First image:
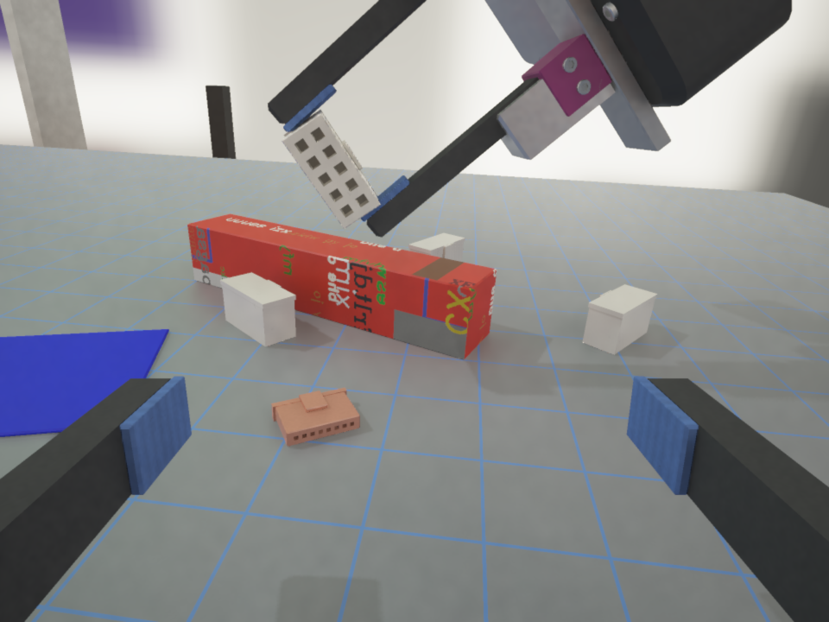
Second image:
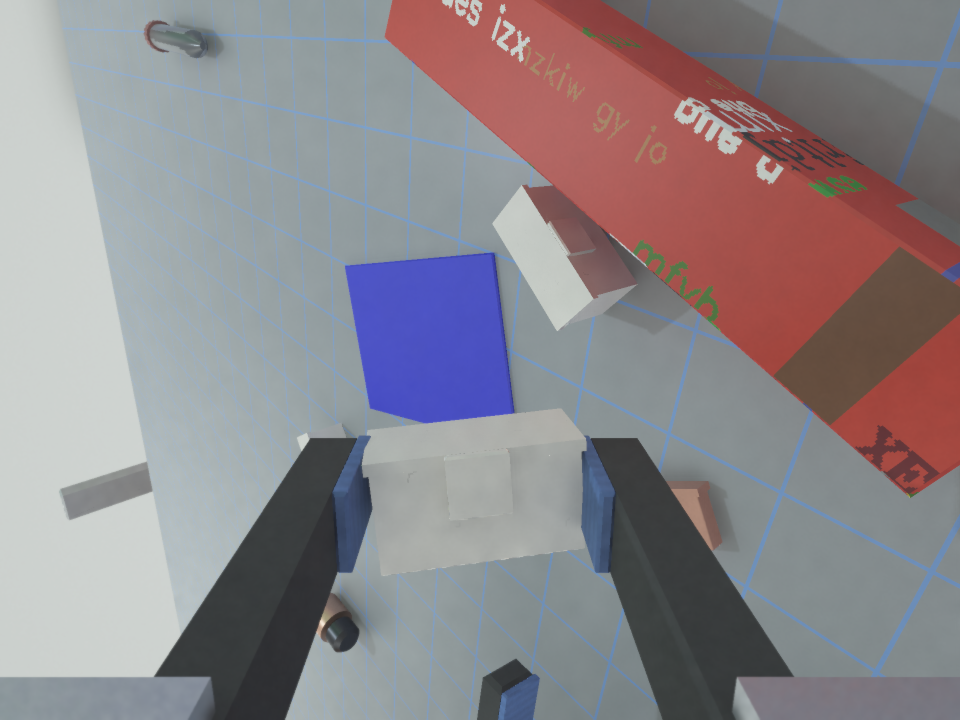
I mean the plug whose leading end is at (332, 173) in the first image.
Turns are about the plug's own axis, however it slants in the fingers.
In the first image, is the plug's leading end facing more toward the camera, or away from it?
toward
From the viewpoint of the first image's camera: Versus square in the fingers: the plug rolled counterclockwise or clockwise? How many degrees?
7° clockwise
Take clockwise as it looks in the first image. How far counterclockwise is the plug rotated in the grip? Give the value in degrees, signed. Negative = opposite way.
-7
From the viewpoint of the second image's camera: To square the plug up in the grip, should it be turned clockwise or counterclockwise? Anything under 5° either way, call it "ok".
clockwise
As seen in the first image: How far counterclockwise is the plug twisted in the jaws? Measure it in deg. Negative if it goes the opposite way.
-7
